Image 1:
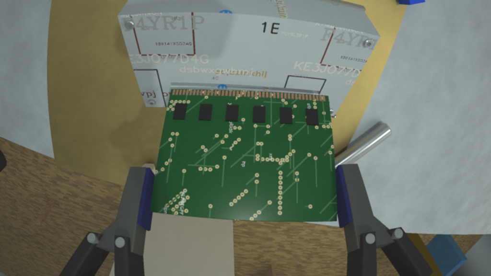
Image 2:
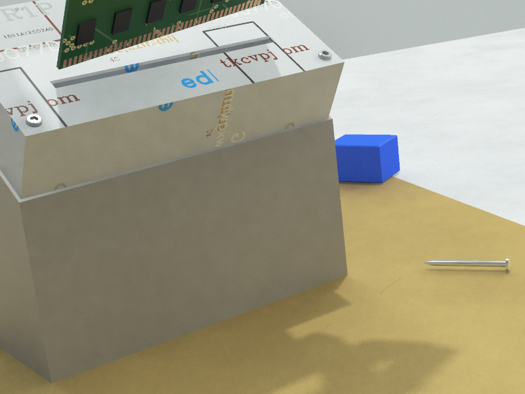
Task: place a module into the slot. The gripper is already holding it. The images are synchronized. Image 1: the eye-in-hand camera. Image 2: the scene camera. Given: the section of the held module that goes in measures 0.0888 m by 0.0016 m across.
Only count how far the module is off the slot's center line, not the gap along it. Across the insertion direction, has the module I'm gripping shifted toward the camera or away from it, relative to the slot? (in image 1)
It has shifted toward the camera.

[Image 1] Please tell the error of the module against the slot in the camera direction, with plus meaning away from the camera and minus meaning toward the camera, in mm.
-5 mm

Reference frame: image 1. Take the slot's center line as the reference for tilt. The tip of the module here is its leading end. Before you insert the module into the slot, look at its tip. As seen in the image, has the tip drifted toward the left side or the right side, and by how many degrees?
The right side, 3.5 degrees

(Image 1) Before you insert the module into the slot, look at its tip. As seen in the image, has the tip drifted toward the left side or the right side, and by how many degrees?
The right side, 3.5 degrees

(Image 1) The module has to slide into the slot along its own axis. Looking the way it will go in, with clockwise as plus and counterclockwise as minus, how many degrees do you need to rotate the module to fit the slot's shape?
+5.4°

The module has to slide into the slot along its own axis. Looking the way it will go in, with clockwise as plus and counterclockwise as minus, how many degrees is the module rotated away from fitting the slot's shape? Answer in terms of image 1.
-5.4°

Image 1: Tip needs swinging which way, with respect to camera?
Away from the camera.

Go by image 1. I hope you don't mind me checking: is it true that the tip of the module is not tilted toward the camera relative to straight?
No

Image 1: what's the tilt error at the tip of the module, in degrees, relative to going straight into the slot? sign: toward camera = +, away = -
+8.7°

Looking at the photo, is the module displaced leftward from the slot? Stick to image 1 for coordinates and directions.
No

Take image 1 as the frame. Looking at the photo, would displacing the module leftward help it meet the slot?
Yes
